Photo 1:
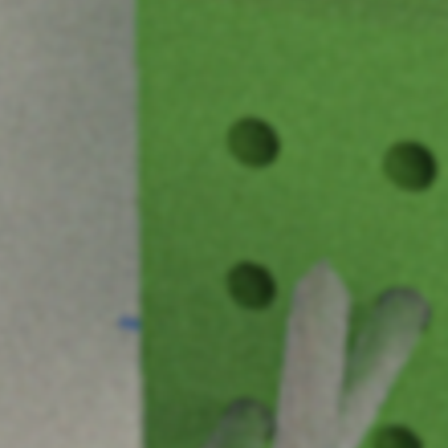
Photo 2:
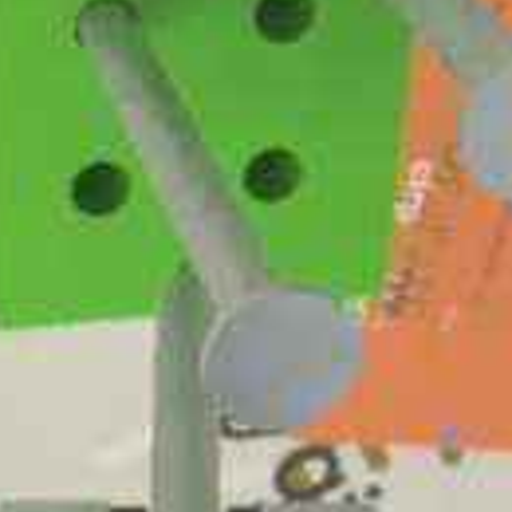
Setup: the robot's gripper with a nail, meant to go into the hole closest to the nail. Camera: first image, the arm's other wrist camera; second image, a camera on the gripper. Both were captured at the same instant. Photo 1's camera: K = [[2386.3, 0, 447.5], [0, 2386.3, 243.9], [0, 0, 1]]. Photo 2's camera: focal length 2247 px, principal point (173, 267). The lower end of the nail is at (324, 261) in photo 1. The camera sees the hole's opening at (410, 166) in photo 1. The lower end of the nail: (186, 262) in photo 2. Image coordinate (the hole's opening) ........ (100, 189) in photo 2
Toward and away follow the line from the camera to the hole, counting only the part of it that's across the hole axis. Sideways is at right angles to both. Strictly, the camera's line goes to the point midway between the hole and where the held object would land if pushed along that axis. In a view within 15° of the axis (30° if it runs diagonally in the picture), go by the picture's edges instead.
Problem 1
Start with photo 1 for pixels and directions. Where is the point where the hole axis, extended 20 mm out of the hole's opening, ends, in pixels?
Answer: (342, 272)
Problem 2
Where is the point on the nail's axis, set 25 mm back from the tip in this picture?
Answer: (307, 424)
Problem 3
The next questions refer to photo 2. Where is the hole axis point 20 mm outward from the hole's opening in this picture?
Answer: (162, 324)
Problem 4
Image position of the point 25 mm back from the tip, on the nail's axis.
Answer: (186, 470)
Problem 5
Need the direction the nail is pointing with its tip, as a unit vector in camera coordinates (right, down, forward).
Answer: [0.00, -0.52, 0.86]
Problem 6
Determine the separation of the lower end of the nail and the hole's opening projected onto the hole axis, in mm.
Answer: 15.2 mm
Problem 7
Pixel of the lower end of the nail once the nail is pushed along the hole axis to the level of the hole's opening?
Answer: (137, 163)
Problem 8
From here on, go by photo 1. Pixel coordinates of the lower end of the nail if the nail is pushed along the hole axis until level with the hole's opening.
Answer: (376, 182)
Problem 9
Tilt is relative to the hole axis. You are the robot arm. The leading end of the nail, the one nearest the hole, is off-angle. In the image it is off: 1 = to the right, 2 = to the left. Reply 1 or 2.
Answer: 2
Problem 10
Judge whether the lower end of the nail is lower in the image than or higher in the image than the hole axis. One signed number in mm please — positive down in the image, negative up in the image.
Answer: +1.8
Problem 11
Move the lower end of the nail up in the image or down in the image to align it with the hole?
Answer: Up
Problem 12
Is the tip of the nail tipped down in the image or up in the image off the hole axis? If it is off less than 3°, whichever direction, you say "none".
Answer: none
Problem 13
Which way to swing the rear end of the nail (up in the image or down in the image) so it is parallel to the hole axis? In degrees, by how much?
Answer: 0°
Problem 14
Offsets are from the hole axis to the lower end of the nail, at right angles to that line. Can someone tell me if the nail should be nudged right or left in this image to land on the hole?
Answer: It should be nudged right.
